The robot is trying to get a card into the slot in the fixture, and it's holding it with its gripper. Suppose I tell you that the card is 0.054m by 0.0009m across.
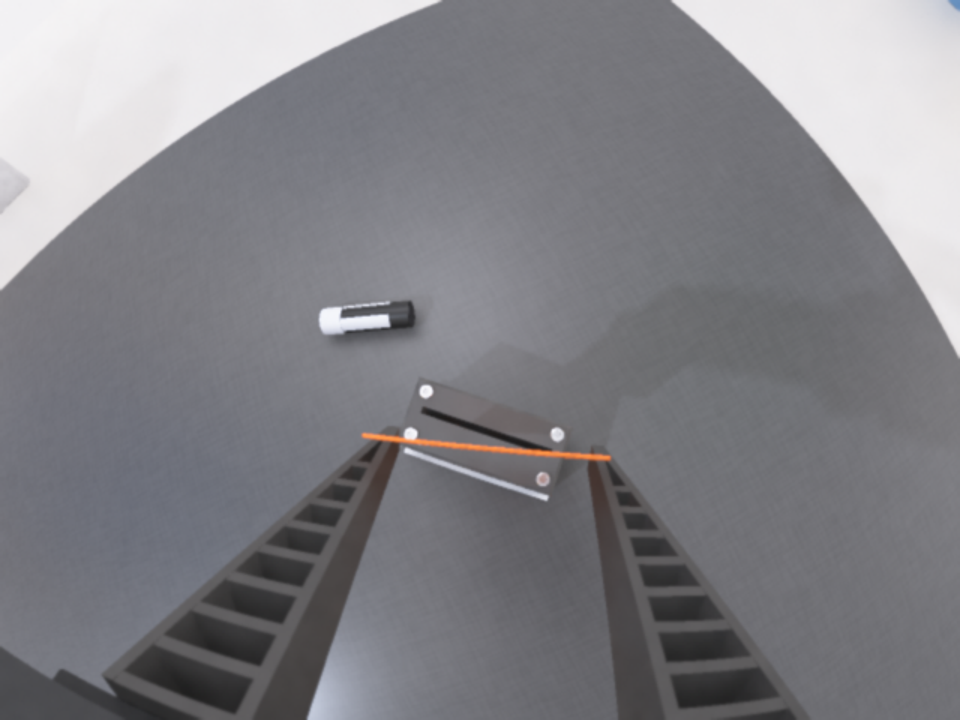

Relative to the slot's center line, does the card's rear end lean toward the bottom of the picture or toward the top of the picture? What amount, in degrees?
3.1° down
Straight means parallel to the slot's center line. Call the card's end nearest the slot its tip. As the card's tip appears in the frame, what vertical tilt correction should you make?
Tip tilted down
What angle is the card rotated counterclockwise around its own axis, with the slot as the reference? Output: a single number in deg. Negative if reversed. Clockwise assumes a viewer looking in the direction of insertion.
13.2
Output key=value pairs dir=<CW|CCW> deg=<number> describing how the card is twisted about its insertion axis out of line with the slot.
dir=CCW deg=13.2
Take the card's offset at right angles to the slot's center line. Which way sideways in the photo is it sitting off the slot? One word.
right
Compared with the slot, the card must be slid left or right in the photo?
Left
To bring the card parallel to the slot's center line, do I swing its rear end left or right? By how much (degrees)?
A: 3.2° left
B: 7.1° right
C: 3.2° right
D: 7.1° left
C
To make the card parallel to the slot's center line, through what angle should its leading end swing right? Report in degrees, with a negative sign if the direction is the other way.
-3.2
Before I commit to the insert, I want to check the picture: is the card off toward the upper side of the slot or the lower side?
It's off toward the lower side in the picture.
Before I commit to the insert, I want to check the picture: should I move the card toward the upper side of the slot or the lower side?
Move it toward the upper side in the picture.
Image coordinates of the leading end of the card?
(503, 451)
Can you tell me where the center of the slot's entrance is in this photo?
(486, 431)
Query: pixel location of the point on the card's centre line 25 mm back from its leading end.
(499, 451)
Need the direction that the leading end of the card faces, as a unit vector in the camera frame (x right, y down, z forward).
[0.10, 0.19, 0.98]
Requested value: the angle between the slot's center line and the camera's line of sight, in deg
6.1
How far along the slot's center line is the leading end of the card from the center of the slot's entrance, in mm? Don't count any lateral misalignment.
Unclear when looking along the axis: probably 7 to 28 mm. A look from the side would settle it.
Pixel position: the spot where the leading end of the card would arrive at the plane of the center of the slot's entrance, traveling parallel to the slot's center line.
(503, 453)
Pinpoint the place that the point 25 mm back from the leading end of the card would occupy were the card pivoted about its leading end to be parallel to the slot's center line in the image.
(504, 446)
